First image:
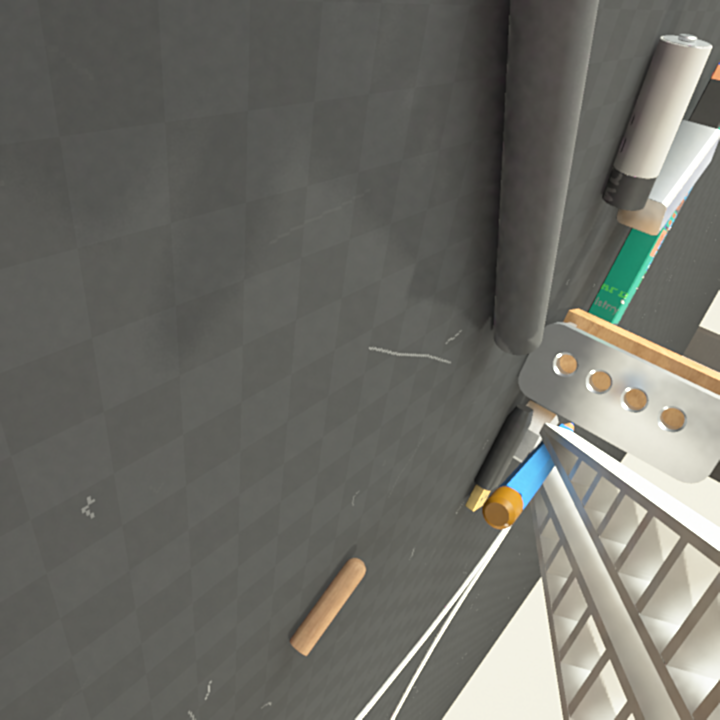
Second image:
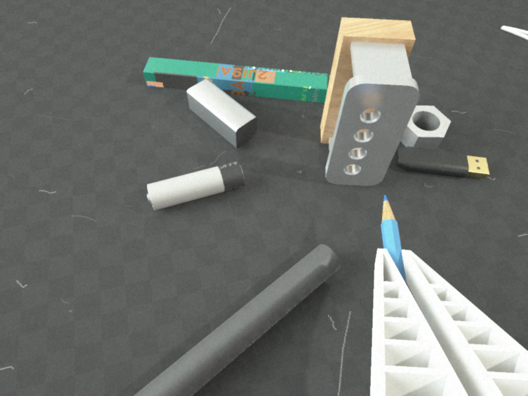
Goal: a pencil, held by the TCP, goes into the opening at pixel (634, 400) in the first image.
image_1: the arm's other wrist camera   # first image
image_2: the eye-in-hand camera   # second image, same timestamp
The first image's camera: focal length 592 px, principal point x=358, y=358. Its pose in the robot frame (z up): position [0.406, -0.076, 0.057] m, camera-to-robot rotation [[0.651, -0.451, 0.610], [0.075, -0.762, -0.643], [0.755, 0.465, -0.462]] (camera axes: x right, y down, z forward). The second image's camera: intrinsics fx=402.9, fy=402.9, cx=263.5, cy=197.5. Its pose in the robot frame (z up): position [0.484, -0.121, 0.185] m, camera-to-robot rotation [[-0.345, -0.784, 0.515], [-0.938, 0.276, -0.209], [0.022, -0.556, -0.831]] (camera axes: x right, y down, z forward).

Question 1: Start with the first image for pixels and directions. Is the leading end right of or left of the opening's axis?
left
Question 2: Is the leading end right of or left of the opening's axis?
left
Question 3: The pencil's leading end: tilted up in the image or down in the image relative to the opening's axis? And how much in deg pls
0 deg
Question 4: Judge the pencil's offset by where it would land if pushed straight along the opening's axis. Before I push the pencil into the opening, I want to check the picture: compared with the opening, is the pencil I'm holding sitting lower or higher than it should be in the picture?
lower
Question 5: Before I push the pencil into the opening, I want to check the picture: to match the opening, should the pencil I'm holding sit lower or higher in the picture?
higher
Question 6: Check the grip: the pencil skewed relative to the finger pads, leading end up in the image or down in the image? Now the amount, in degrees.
down, 2 deg
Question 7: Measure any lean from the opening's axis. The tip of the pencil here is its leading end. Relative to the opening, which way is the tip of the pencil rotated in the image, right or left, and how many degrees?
Left, 5 degrees
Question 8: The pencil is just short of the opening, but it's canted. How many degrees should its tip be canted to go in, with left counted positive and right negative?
-5°
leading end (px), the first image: x=572, y=423
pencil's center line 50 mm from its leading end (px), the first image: x=536, y=466
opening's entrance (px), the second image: x=363, y=135
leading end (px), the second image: x=385, y=195
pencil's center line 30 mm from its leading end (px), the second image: x=392, y=250
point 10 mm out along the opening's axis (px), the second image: x=365, y=151
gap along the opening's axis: 26.6 mm
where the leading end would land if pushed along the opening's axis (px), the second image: x=378, y=151
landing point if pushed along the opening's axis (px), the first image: x=591, y=408
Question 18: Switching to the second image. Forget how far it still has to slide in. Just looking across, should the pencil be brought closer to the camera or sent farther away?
closer
